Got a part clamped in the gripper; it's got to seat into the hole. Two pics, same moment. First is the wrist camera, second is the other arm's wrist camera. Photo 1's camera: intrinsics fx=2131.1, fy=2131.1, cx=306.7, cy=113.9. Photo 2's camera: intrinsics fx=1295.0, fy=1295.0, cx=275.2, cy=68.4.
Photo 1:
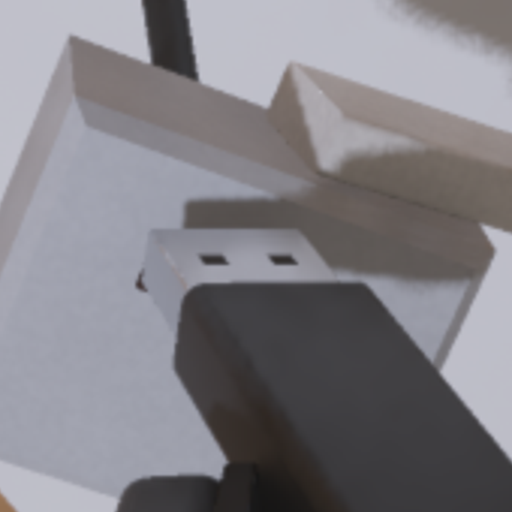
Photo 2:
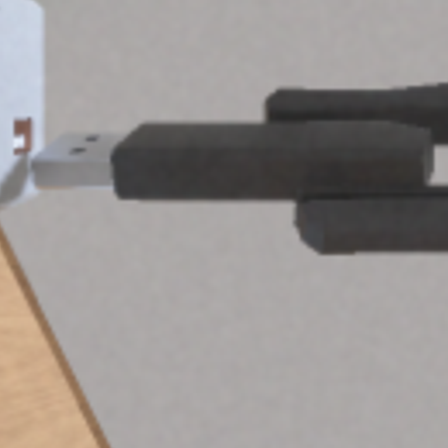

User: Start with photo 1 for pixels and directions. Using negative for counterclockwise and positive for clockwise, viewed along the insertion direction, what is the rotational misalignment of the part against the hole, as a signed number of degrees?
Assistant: -15.6°
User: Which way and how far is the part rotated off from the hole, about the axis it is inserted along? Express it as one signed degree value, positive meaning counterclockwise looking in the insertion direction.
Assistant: +15.6°
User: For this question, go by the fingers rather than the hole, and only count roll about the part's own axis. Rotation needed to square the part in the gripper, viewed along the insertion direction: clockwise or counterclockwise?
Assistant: Counterclockwise
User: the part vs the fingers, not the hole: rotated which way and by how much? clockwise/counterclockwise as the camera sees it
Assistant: clockwise, 14.1°
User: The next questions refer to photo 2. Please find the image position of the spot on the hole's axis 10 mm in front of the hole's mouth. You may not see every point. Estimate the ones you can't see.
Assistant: (94, 135)
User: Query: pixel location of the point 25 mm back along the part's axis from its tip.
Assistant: (219, 160)
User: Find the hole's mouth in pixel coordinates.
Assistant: (23, 135)
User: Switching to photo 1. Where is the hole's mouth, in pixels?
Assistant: (220, 286)
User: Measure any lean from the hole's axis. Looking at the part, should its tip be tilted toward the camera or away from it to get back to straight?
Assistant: away
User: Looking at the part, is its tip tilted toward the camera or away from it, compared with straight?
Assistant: toward
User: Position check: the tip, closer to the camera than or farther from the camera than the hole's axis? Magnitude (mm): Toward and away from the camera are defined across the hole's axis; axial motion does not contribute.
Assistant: 4 mm closer
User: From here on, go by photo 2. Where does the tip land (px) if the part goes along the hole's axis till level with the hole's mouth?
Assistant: (25, 159)
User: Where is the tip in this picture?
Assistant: (48, 159)
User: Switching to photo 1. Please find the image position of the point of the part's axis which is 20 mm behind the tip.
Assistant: (309, 380)
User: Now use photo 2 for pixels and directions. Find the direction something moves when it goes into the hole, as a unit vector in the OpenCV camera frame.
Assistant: [-1.00, 0.00, 0.01]
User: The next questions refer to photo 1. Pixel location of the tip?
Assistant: (220, 254)
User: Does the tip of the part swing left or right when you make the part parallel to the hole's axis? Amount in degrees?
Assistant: 10.7 degrees right
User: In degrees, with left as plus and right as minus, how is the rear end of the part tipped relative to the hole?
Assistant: -10.7°
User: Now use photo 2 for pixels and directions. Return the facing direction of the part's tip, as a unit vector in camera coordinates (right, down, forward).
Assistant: [-0.97, 0.01, 0.24]
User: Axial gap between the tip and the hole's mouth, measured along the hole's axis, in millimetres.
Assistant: 3 mm
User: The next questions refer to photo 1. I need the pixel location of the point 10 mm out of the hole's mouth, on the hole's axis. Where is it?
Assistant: (232, 336)
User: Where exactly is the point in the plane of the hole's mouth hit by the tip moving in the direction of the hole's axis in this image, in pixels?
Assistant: (216, 239)
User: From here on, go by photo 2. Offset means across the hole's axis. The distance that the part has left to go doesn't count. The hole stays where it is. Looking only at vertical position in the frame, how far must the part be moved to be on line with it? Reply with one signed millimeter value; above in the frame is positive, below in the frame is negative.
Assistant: +3 mm
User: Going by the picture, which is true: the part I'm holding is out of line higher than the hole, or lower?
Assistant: lower
